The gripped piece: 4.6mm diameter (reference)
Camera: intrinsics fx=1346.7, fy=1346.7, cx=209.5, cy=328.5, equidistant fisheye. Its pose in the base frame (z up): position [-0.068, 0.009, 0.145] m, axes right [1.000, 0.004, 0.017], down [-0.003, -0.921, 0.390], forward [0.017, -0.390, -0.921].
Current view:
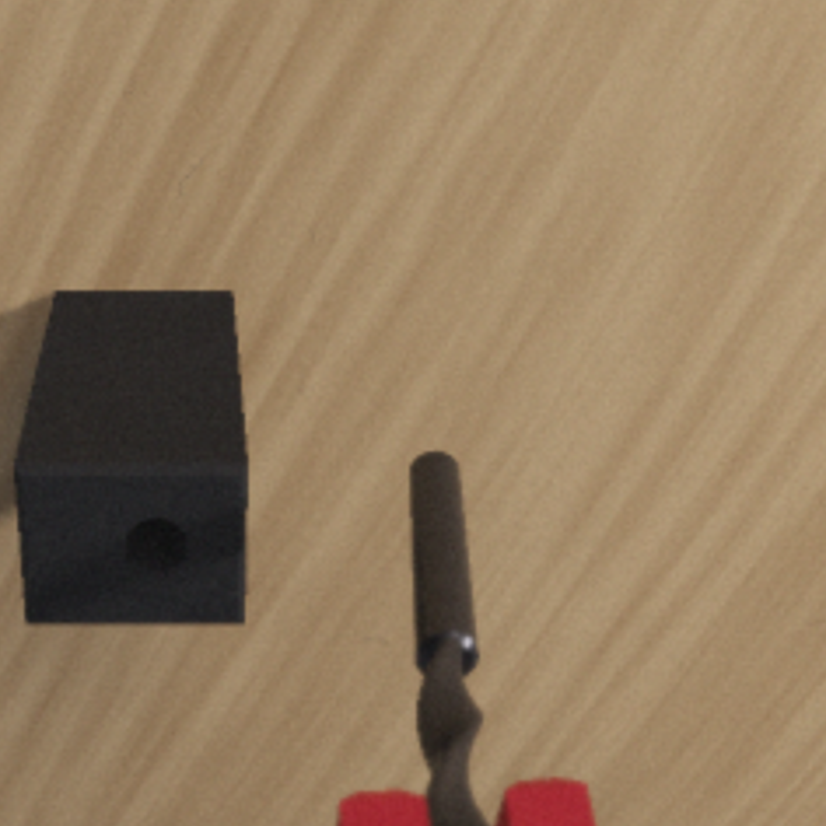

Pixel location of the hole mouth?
x=156, y=546
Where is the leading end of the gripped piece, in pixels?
x=434, y=471
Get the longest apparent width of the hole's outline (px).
62 px
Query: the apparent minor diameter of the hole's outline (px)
52 px
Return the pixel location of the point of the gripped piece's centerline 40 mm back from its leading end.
x=452, y=763
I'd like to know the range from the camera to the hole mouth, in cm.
12.7 cm
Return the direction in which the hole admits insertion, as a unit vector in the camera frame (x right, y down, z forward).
[-0.02, -0.39, 0.92]
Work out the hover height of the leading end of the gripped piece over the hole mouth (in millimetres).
2.7 mm
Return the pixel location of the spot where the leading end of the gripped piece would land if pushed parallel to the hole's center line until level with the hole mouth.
x=429, y=456
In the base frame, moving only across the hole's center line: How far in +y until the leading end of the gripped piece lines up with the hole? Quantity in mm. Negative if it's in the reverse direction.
-9.4
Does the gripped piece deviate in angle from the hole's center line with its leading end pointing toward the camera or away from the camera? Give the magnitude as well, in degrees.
Away, 1 degree
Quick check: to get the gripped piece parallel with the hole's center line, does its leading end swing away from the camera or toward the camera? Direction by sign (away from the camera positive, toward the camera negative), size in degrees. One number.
-1
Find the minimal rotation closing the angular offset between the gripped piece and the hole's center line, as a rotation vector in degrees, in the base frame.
[0, 7, 0]
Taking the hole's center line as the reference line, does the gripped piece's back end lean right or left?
Left
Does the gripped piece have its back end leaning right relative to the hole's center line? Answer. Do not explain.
No
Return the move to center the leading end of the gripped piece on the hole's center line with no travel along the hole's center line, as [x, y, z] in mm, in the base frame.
[-25.1, -9.4, 0.0]
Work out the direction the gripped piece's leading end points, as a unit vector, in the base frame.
[0.13, -0.01, -0.99]
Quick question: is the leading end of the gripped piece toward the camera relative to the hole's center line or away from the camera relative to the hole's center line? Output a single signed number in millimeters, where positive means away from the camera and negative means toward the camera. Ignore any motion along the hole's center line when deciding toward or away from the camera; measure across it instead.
-5.5
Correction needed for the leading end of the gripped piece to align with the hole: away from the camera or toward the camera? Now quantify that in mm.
Away, 5.5 mm
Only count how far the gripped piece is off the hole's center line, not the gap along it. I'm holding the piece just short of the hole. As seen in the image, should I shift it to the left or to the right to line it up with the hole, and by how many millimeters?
To the left, 26.3 mm
